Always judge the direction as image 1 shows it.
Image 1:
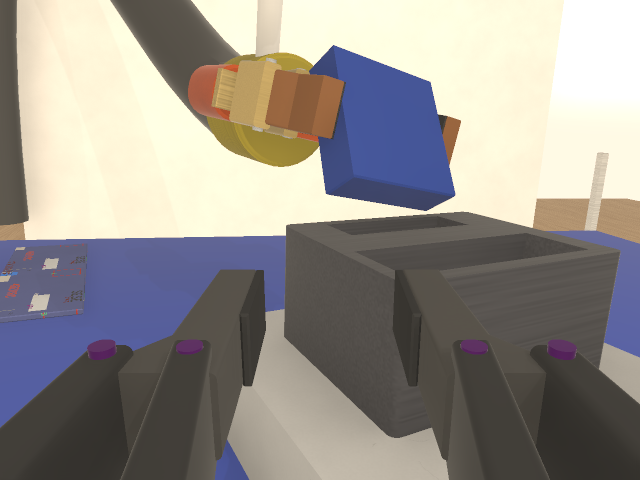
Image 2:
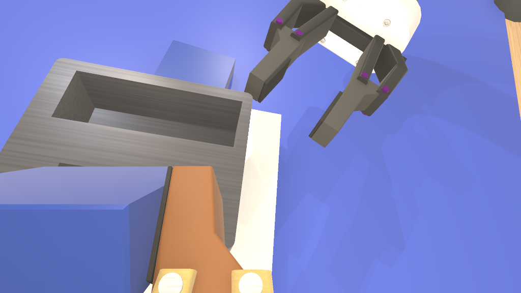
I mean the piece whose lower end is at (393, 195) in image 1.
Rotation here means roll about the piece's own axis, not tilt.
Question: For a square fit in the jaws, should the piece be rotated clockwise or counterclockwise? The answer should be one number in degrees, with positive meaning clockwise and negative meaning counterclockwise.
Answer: 0
